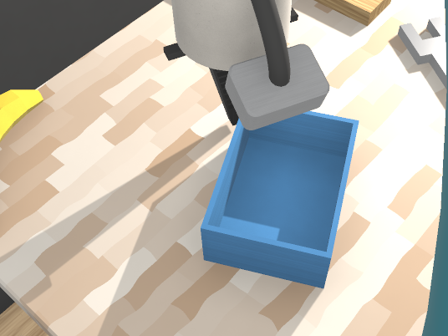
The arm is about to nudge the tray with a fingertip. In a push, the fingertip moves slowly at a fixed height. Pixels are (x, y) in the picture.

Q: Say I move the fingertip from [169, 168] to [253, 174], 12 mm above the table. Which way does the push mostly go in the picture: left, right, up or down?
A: right

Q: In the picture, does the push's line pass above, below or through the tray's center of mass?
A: Above it

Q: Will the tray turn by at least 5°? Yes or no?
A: Yes
